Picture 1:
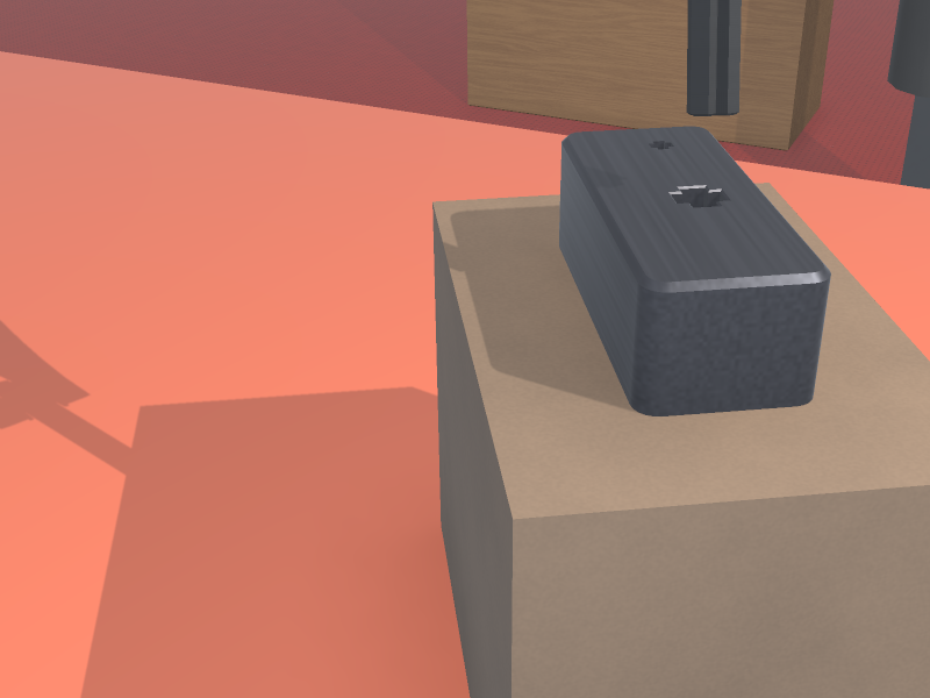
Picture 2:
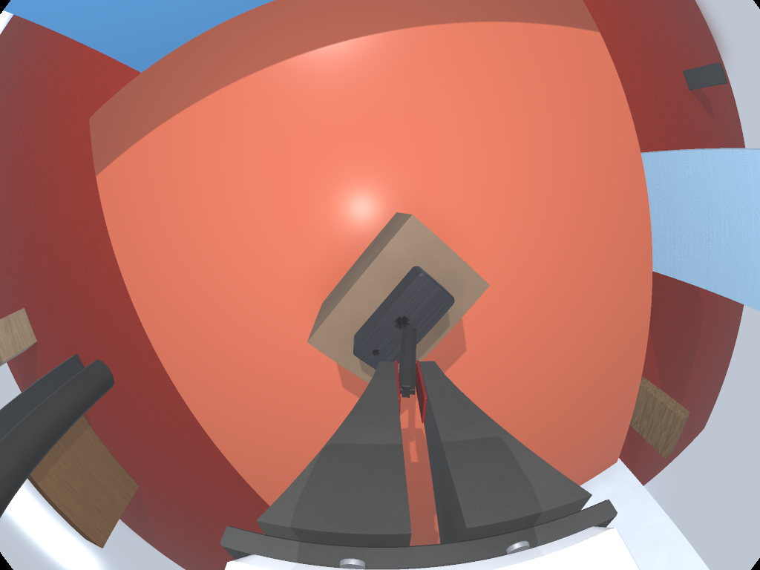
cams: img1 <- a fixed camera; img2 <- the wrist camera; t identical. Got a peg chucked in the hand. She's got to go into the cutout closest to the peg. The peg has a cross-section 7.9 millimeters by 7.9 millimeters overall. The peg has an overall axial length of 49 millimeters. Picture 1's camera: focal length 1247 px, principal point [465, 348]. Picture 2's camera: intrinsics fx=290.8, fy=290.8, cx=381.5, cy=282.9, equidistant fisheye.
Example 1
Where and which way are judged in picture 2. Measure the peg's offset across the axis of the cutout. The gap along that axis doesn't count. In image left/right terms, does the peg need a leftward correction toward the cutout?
Yes
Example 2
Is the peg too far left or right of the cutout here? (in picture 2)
right
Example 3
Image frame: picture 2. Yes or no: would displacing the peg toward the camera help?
No
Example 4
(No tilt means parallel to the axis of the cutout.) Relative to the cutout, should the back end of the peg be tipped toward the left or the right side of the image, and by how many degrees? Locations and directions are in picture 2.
Toward the right side, 13.0 degrees
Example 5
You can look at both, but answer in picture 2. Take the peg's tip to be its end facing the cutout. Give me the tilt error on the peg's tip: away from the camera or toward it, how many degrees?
Toward the camera, 7.2°
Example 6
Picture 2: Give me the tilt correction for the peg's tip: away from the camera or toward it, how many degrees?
Away from the camera, 7.2°
